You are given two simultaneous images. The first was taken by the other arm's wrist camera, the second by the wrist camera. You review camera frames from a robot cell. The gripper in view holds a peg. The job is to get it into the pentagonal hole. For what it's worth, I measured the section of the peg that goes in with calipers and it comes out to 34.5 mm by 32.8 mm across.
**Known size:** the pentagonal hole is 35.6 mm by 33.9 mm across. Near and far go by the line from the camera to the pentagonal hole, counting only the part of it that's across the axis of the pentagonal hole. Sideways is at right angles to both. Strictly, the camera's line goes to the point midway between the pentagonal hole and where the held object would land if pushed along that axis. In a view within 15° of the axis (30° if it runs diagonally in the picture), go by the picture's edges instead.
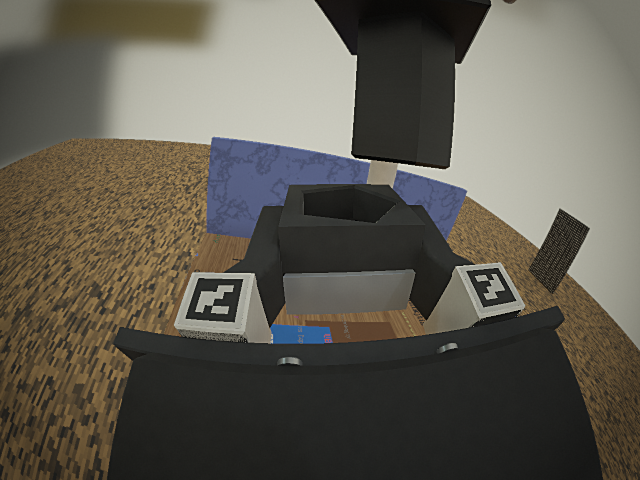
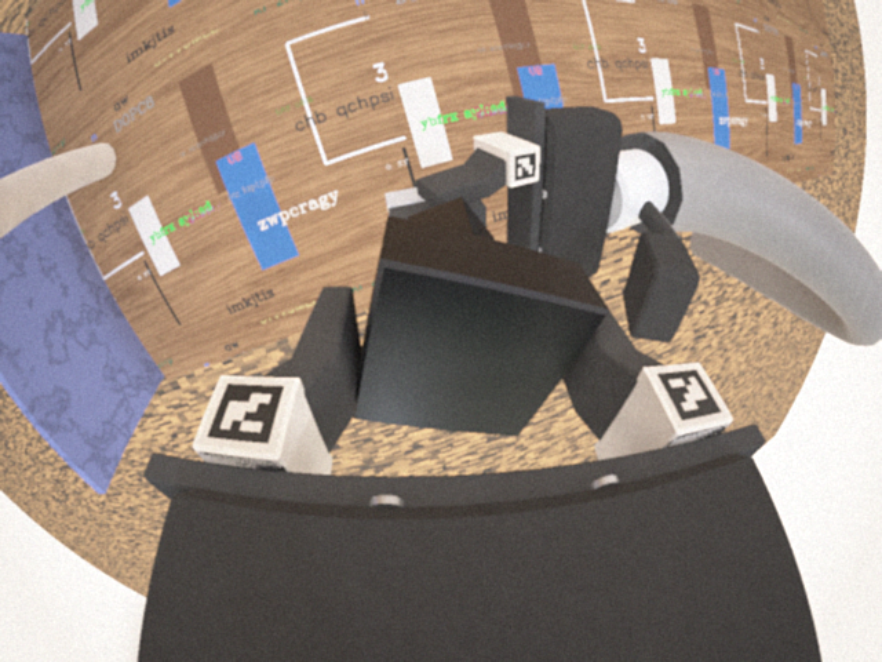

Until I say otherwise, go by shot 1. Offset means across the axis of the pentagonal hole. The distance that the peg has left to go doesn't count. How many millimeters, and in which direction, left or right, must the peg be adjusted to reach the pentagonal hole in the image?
17.3 mm, left

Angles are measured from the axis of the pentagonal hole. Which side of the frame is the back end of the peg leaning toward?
Right

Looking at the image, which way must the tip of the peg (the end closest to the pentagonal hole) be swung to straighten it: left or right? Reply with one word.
right

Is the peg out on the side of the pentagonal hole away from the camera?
Yes

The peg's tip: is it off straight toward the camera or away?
Toward, by 9.7°.
